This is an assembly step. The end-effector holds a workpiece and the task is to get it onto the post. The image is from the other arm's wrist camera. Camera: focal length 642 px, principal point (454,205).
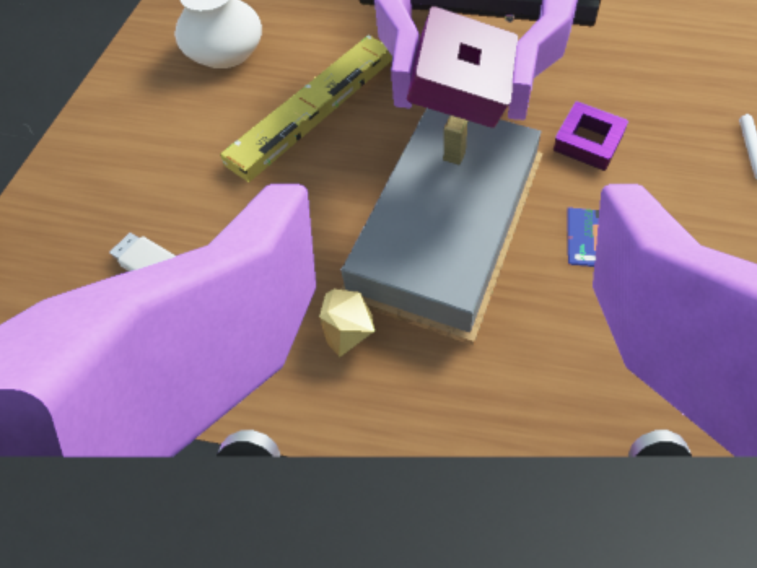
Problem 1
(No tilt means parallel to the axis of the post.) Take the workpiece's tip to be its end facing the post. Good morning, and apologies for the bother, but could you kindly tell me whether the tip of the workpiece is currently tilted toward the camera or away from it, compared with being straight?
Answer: Away
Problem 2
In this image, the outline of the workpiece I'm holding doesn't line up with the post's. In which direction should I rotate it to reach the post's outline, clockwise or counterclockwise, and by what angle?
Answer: Clockwise, 13°.
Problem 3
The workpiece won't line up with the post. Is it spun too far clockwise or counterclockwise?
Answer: It's spun 13° too far counterclockwise.
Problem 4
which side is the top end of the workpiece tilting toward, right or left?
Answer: right
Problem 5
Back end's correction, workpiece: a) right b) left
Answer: b
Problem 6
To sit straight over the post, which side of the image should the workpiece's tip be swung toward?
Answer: Right
